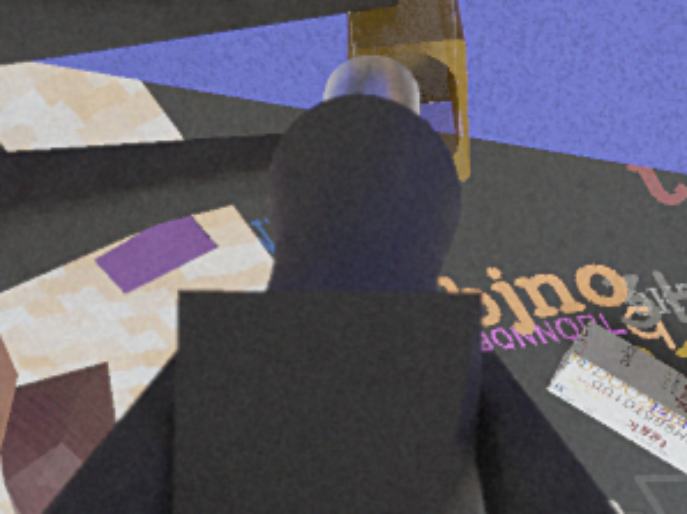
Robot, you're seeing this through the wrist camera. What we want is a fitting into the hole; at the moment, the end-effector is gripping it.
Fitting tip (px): (373, 118)
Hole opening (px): (411, 118)
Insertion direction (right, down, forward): [0.00, -0.66, 0.75]
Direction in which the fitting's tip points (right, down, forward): [0.09, -0.62, 0.78]
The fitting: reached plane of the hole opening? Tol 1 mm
Yes
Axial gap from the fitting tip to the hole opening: 1 mm
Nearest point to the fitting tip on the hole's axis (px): (411, 122)
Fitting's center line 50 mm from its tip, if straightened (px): (390, 413)
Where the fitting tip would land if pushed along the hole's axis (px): (373, 114)
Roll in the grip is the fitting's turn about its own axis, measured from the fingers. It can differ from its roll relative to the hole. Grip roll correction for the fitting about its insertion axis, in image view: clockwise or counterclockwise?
clockwise
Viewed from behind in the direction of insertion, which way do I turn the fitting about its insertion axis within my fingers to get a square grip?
Clockwise
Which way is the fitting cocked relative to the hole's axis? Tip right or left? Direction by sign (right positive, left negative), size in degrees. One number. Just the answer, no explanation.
5
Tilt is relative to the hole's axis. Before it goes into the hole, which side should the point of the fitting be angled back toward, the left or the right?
It should be angled back toward the left.
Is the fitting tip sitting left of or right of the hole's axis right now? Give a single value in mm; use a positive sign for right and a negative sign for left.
-5
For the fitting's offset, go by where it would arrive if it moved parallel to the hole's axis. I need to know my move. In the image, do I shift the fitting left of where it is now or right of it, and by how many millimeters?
Right of it, 5 mm
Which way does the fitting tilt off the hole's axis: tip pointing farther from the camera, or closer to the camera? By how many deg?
Farther, 3°
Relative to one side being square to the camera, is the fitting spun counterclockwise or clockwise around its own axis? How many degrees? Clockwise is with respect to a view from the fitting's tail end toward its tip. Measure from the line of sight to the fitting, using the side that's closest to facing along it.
Counterclockwise, 8°
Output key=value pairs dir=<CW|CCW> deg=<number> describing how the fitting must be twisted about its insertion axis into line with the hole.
dir=CCW deg=2
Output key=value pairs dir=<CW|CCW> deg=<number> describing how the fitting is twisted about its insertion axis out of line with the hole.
dir=CW deg=2
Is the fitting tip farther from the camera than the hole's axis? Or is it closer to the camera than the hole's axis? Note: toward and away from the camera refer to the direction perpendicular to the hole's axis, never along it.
Closer
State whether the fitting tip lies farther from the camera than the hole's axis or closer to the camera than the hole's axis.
Closer
